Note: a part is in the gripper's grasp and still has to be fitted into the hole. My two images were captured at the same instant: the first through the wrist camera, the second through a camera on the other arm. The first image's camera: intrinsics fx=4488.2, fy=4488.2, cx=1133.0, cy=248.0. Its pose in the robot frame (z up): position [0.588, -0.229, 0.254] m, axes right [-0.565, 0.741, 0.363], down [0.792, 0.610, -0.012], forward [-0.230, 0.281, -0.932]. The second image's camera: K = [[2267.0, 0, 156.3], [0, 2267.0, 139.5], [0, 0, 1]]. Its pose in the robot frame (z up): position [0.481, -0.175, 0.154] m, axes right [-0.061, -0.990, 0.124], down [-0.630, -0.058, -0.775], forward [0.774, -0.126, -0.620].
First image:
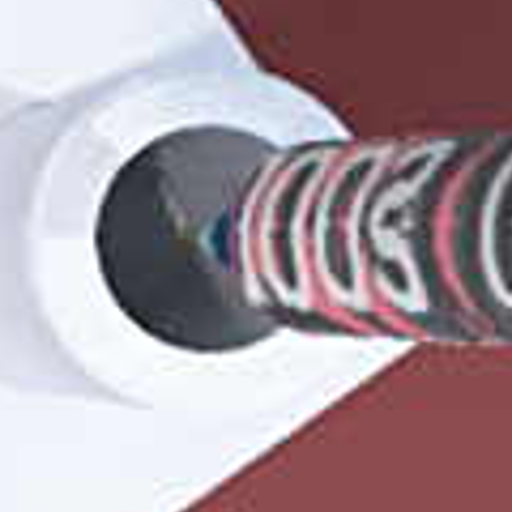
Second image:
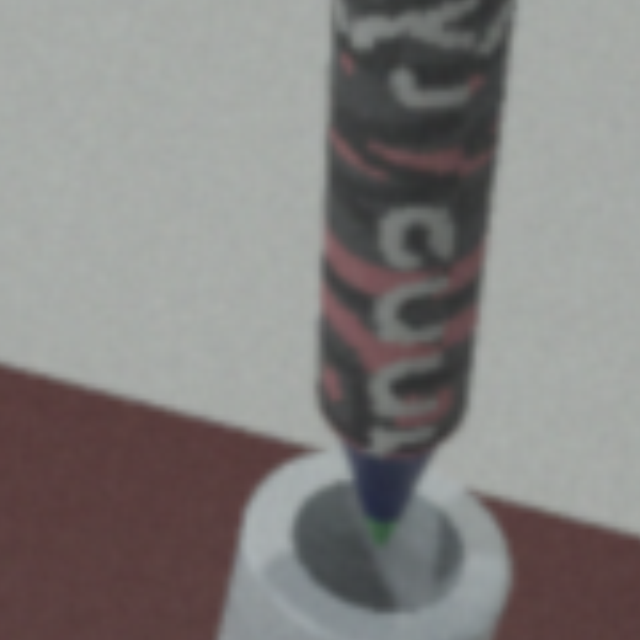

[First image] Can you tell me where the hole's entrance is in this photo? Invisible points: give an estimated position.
(211, 239)
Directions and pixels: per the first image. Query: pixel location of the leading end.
(209, 239)
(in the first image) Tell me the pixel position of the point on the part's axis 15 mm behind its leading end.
(341, 238)
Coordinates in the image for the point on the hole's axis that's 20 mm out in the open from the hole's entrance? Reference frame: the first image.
(299, 232)
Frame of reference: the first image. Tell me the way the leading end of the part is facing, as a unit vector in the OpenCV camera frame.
[-0.53, 0.00, 0.85]
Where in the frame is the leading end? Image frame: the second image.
(380, 540)
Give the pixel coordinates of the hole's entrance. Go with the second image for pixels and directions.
(378, 544)
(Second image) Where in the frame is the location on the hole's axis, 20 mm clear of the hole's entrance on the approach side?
(450, 283)
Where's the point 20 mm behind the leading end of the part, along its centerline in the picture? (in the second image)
(399, 309)
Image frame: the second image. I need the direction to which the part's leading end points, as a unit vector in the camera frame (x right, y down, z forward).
[0.02, 0.71, 0.71]
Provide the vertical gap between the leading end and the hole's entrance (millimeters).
0.2
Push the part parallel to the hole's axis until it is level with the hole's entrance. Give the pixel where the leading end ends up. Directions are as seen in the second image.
(380, 543)
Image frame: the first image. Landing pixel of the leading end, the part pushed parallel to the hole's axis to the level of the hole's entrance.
(208, 239)
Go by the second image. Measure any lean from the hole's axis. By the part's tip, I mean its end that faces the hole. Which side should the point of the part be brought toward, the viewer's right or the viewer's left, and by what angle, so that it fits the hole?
The viewer's left, 6°
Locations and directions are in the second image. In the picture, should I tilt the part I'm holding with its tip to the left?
Yes
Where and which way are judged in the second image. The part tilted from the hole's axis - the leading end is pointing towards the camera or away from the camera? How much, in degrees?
9 degrees away
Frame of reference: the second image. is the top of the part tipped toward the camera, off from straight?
yes
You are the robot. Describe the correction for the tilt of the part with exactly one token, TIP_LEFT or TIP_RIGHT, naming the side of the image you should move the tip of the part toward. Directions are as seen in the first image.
TIP_RIGHT
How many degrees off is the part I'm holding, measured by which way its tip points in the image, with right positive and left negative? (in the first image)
-11°
